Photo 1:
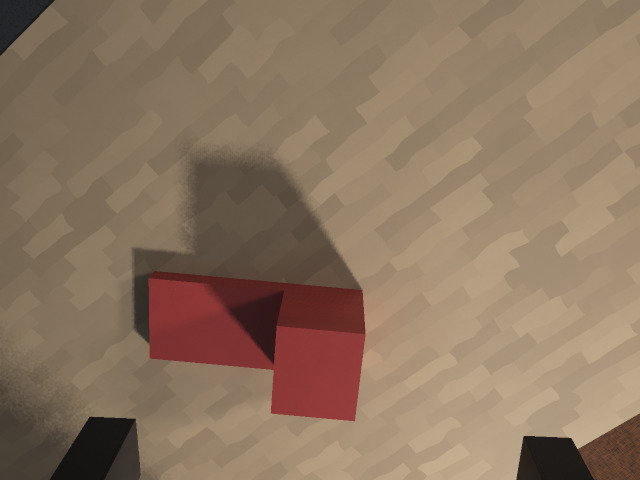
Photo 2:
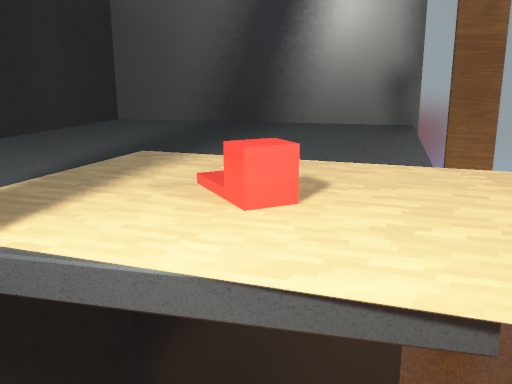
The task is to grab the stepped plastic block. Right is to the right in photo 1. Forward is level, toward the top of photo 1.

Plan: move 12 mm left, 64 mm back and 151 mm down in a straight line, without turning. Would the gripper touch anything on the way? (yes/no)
no
